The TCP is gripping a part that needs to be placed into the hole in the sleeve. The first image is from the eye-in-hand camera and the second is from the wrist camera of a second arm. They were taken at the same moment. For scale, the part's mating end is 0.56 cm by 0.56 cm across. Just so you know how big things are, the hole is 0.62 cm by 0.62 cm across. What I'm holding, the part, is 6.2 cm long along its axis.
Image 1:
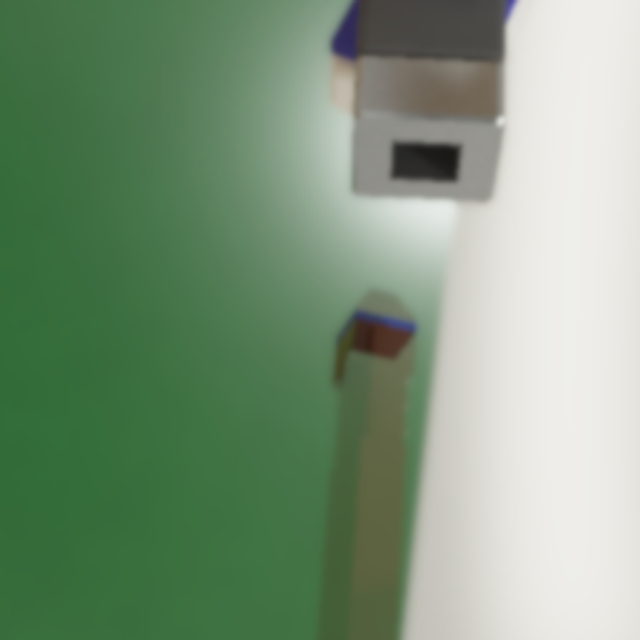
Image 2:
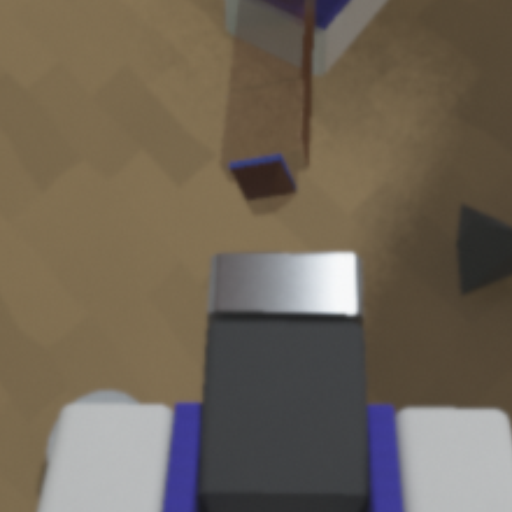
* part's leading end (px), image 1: (378, 297)
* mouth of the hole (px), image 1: (425, 162)
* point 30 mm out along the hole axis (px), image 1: (415, 466)
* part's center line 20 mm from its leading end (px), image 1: (364, 506)
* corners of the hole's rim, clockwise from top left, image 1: (392, 140), (461, 144), (457, 182), (390, 179)
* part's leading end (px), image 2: (261, 207)
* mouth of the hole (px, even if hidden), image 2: (285, 293)
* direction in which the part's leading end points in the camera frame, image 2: [-0.05, 0.70, -0.71]
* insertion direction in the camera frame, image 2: [-0.01, 0.71, -0.70]
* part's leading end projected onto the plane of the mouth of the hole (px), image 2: (257, 314)
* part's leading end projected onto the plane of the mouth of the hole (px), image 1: (384, 176)
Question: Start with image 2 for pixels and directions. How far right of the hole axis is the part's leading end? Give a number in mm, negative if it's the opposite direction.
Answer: -2.6
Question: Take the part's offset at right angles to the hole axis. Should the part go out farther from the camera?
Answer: No
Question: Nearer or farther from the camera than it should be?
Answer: farther
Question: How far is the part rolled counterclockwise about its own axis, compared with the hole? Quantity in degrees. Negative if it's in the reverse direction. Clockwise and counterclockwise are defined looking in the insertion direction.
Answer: -18
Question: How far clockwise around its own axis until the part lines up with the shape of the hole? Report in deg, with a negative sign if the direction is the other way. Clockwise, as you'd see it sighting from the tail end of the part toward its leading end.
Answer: -18
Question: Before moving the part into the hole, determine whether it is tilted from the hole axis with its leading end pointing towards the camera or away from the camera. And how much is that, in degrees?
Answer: 1° towards
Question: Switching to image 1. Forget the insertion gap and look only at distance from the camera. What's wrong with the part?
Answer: Too far from the camera.
